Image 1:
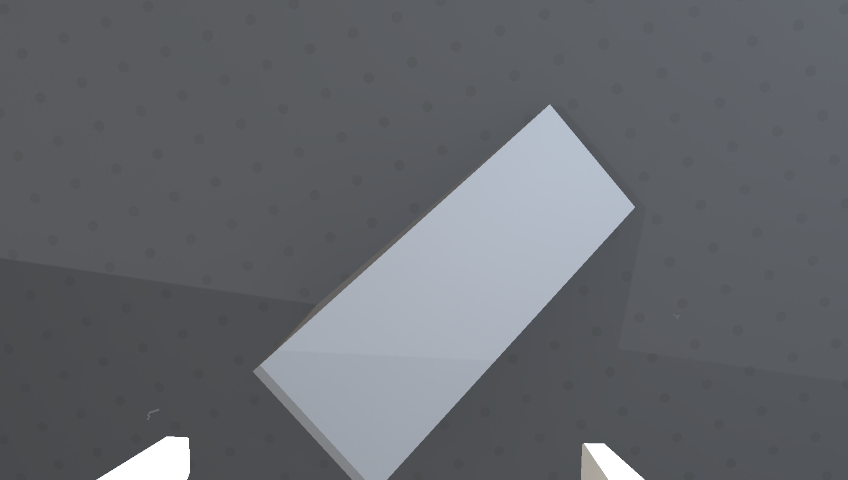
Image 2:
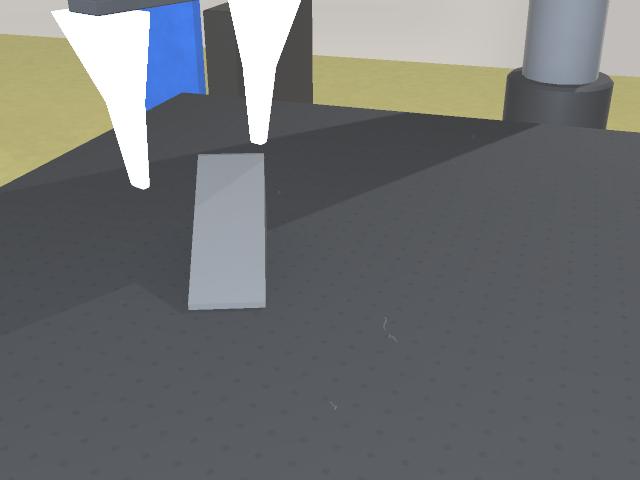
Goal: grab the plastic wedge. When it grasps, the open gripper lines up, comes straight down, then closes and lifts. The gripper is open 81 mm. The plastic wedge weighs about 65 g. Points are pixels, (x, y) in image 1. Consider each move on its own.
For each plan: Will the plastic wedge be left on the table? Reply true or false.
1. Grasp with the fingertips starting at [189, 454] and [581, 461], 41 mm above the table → true
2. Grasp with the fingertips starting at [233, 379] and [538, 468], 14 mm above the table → true
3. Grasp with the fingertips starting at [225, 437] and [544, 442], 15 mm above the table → true
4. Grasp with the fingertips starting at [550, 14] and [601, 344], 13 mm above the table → true
